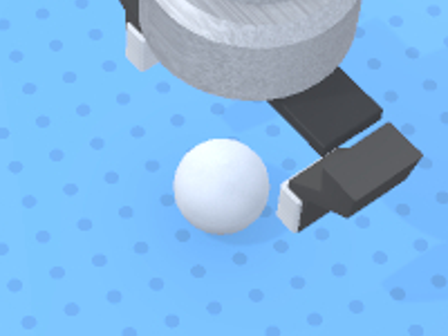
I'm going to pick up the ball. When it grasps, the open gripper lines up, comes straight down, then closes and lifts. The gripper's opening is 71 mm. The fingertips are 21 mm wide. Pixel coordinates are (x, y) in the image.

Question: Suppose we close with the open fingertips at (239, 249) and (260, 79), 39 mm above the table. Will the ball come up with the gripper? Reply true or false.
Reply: false
